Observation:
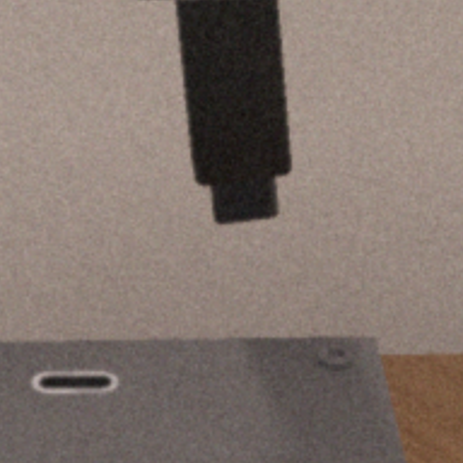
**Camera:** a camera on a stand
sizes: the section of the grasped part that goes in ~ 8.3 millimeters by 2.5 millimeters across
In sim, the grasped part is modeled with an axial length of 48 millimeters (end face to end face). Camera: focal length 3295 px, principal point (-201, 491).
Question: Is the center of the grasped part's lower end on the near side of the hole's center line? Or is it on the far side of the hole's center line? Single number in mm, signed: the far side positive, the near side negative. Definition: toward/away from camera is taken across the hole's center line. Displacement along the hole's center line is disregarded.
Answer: 34.0
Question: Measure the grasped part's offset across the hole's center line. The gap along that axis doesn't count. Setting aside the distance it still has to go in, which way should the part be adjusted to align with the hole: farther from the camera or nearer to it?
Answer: Nearer
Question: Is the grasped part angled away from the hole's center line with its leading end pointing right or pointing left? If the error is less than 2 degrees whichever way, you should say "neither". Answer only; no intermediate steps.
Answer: Right
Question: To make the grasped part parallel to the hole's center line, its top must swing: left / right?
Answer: Right
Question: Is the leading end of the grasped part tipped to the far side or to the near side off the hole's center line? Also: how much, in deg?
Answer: Near side, 2.2 degrees
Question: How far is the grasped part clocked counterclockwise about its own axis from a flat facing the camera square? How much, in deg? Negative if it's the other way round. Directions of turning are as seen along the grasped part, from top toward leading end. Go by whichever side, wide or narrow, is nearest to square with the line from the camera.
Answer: 3.1
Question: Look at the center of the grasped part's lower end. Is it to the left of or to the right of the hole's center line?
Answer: Right
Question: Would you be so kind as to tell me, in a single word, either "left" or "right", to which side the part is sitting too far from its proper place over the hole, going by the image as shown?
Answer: right
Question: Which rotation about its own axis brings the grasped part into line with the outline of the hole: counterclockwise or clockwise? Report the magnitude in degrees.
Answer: 0.0 degrees
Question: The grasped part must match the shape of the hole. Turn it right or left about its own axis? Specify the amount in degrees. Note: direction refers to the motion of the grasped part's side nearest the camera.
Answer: 0.0 degrees
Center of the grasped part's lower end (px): (246, 218)
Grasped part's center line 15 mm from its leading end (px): (236, 111)
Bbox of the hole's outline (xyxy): [38, 375, 112, 390]
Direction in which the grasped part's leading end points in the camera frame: [0.15, 0.83, 0.53]
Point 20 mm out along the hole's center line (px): (79, 238)
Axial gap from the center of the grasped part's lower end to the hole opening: 3.3 mm
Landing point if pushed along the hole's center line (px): (244, 240)
